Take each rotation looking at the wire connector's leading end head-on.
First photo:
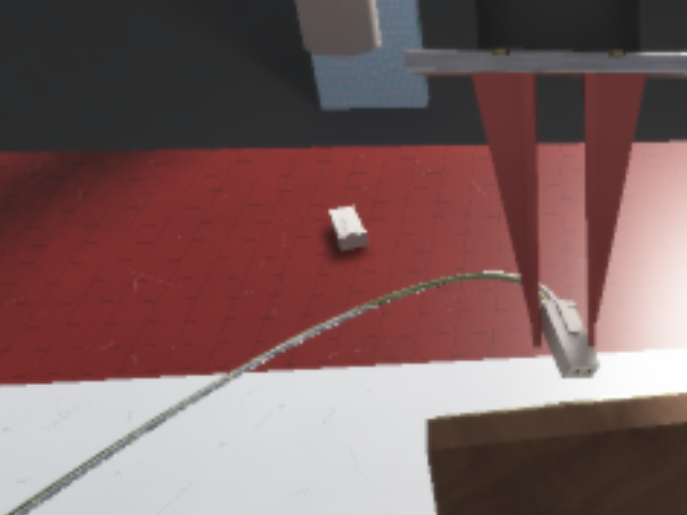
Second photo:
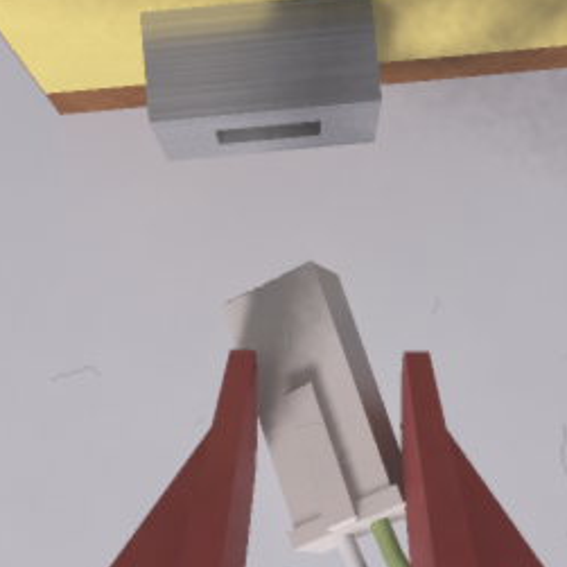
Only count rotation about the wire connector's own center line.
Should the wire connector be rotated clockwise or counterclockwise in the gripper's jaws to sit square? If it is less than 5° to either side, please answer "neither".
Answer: counterclockwise

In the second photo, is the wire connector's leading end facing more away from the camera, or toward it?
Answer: away

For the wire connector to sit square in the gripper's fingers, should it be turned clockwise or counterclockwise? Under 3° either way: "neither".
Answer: counterclockwise
